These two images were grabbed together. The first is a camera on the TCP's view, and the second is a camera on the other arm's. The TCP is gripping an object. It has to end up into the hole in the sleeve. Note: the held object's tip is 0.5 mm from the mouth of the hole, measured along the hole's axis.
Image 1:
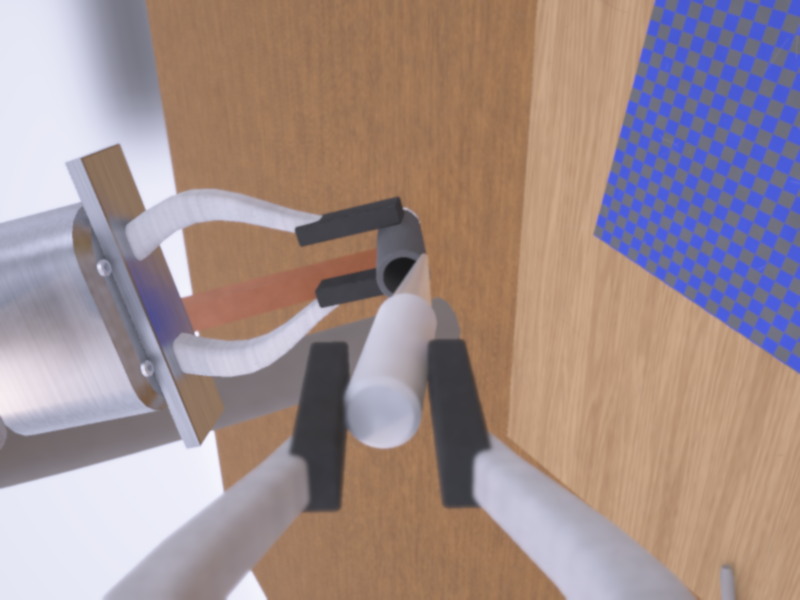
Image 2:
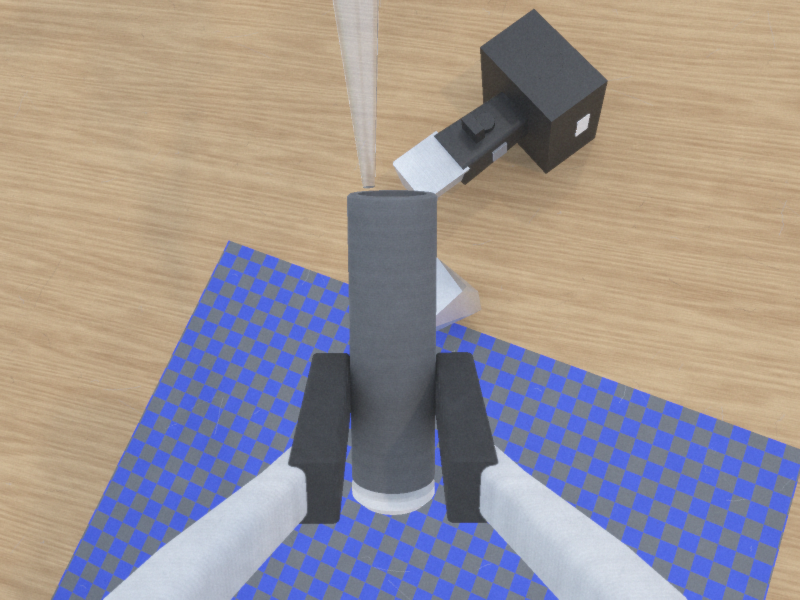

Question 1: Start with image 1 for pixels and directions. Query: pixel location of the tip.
[424, 257]
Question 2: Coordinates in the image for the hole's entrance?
[403, 276]
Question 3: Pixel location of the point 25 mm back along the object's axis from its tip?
[415, 287]
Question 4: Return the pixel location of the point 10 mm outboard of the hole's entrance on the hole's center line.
[404, 289]
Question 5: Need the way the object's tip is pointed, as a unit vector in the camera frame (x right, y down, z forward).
[0.11, -0.31, 0.94]
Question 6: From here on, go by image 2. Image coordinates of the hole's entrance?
[392, 193]
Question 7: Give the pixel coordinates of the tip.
[368, 187]
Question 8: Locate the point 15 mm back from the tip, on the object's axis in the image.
[362, 92]
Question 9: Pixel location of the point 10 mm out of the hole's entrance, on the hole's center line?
[391, 127]
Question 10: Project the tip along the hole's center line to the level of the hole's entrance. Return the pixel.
[368, 190]
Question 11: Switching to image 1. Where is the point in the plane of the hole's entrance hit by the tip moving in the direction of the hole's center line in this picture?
[424, 256]
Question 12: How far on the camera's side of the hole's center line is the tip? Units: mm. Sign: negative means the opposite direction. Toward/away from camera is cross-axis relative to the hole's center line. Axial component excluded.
4.6
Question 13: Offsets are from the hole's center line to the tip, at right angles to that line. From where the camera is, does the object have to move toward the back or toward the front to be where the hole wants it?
back
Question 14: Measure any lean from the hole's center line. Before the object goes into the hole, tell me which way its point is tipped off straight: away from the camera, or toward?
Away
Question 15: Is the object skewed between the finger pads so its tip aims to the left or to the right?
Right
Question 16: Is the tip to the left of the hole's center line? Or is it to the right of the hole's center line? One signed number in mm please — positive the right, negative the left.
5.9
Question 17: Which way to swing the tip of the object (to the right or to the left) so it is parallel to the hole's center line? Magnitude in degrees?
7° left
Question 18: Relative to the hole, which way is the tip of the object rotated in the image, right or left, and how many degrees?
Right, 7 degrees
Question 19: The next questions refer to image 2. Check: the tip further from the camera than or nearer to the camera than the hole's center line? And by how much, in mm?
6.5 mm further
